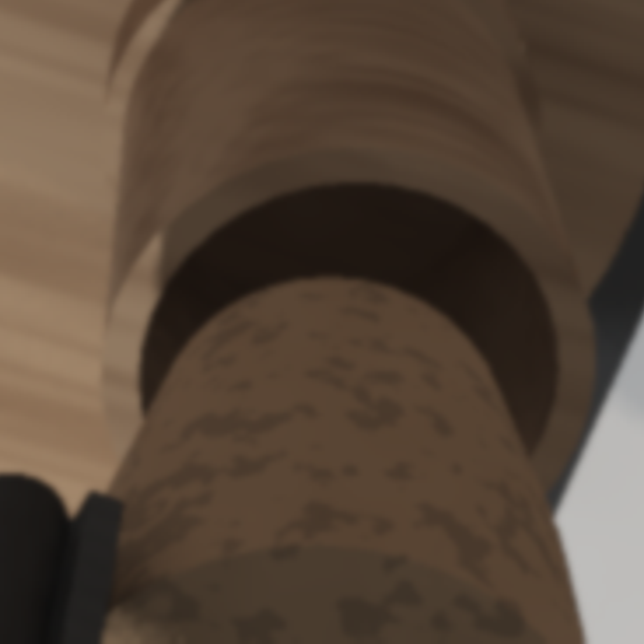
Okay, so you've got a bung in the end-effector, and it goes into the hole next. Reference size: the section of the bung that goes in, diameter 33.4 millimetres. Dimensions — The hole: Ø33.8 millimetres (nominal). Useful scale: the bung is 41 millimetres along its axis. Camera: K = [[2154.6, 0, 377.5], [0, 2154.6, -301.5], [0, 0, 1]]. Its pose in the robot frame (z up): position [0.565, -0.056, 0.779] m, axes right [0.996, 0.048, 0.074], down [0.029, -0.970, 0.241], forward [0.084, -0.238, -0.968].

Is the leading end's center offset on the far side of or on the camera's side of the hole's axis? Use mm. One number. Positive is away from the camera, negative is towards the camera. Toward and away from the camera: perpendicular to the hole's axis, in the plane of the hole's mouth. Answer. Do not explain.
0.6
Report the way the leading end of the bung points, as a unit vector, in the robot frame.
[0.08, -0.05, -1.00]
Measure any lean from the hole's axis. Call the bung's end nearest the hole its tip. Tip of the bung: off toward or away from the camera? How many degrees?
Away, 3°
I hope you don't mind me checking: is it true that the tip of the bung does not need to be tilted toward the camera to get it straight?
No
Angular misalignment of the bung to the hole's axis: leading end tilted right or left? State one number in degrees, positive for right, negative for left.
4
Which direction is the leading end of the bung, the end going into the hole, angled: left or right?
right
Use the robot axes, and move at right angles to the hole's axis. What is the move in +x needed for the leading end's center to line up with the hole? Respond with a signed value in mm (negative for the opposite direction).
2.0
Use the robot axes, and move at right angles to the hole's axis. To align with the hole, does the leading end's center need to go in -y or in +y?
+y
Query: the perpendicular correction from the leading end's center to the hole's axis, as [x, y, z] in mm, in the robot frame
[2.0, 0.8, 0.0]
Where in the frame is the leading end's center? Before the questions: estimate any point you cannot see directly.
x=330, y=442
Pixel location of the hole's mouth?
x=350, y=375
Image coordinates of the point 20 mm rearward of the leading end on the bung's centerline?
x=323, y=600
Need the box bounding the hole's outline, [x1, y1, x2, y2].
[138, 182, 559, 558]
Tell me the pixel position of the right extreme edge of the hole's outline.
x=558, y=350
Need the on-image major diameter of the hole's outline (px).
421 px
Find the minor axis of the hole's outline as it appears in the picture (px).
373 px
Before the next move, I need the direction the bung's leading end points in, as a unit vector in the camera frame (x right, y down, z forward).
[0.00, -0.19, 0.98]
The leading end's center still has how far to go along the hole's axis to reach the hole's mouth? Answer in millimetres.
8.1 mm
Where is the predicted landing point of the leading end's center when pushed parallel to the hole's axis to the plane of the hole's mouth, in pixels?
x=325, y=384
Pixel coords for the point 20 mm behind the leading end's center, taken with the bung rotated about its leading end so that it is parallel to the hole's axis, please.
x=346, y=612
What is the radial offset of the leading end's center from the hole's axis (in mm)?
2.1 mm
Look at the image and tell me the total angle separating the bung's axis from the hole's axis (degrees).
5°
